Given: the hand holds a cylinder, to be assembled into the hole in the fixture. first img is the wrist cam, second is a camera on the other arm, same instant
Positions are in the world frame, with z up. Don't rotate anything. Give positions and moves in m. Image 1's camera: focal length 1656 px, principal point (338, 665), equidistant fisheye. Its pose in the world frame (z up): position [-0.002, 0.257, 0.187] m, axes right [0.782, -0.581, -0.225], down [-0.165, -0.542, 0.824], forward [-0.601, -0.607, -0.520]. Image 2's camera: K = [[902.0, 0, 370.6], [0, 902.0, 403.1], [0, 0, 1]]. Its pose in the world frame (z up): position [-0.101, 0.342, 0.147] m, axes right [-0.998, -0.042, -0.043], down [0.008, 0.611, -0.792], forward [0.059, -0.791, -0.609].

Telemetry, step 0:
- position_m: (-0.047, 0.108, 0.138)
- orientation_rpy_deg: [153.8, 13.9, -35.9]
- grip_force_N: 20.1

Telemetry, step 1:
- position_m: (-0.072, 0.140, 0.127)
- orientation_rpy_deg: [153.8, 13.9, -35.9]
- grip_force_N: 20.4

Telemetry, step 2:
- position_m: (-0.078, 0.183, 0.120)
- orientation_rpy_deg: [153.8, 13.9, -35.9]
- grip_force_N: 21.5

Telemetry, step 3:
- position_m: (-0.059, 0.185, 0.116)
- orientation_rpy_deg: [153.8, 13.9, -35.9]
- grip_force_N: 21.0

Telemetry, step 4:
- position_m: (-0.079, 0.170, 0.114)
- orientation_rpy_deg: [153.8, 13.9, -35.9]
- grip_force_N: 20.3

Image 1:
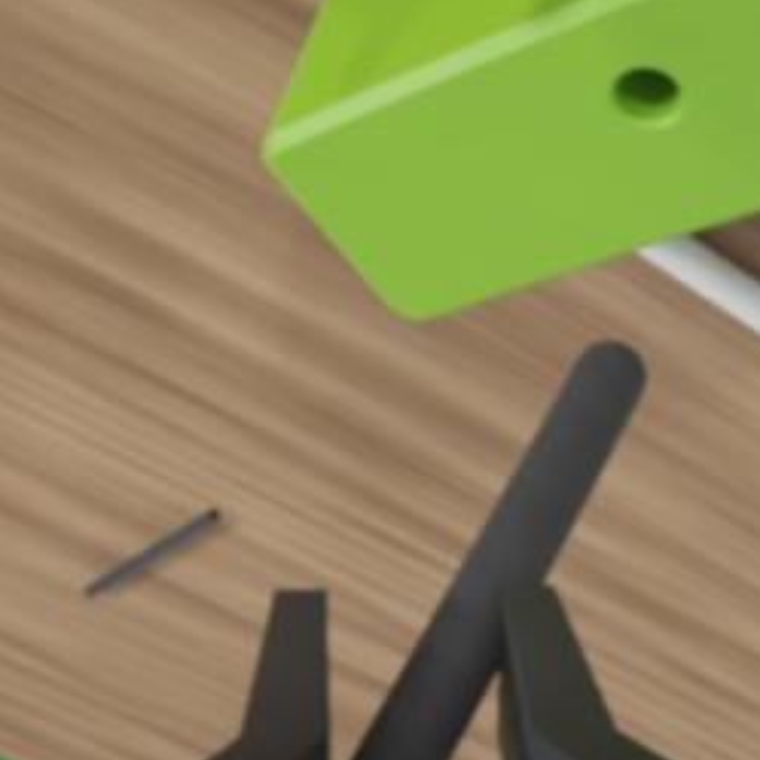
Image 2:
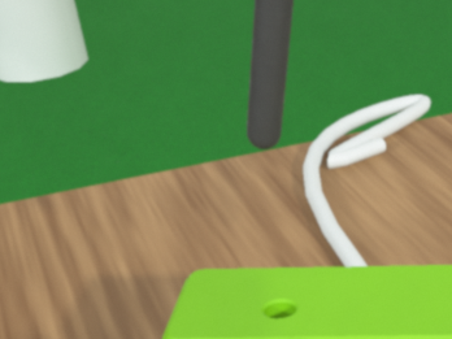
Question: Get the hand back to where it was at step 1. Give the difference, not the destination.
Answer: (0.007, -0.030, 0.013)
